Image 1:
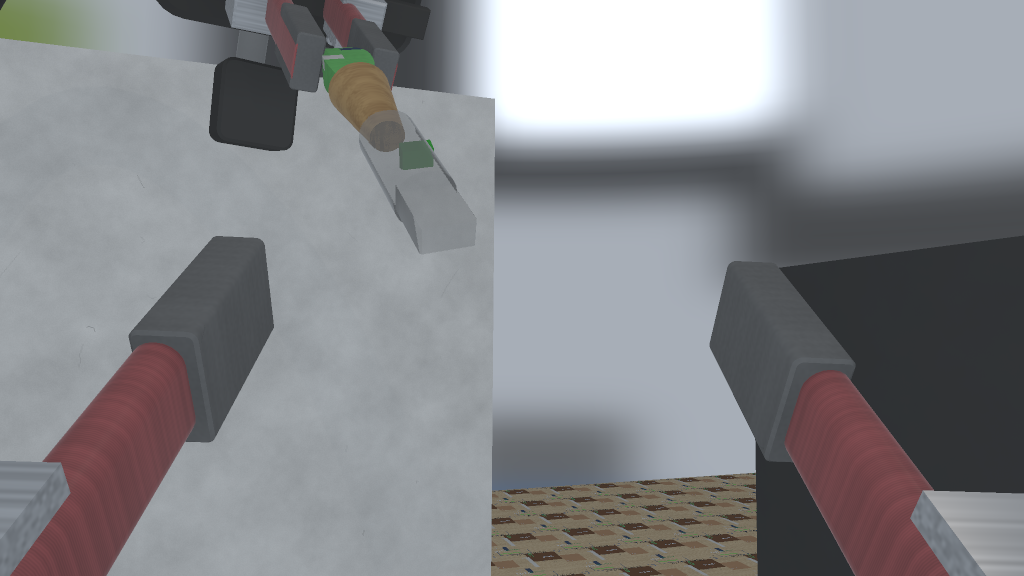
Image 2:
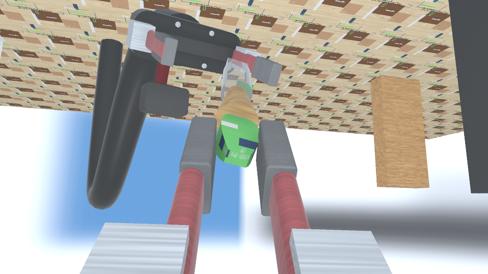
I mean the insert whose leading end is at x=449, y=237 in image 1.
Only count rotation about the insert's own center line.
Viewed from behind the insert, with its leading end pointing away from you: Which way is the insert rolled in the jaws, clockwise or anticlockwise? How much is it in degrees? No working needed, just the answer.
14 degrees clockwise
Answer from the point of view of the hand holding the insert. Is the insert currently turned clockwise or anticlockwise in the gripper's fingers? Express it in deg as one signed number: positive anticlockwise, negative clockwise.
-14
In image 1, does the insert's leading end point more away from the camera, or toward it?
Toward
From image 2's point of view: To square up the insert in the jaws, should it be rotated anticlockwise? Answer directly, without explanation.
Yes
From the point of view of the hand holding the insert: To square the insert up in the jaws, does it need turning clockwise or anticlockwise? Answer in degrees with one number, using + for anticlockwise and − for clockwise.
14
